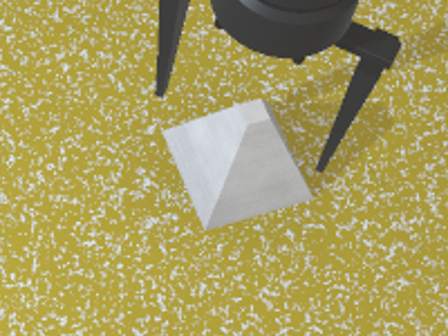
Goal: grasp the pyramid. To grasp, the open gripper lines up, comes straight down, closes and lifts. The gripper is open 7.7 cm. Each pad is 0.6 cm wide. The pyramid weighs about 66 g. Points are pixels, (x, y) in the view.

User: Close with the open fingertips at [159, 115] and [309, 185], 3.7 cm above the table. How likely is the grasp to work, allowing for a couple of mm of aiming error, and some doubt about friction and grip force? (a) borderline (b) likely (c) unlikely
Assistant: c
